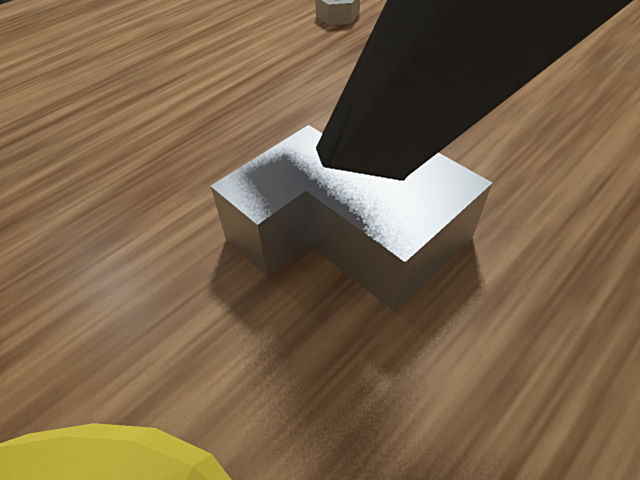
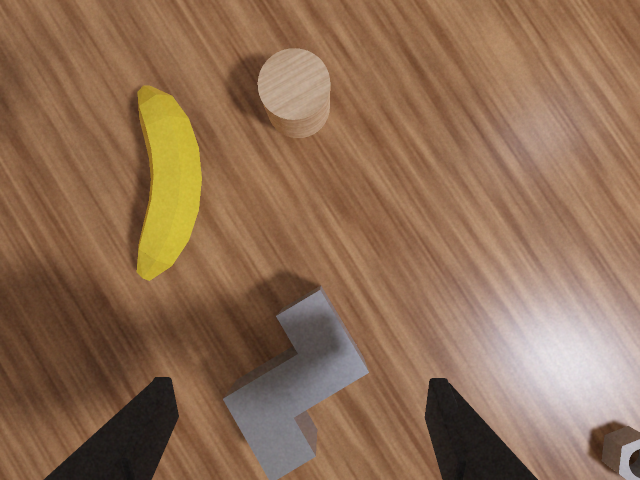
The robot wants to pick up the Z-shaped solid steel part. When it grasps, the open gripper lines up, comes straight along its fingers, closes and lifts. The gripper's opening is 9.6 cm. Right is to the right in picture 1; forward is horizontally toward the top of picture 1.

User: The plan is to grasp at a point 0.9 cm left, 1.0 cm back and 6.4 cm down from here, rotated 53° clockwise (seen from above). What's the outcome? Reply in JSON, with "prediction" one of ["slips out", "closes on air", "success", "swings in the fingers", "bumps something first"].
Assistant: {"prediction": "success"}
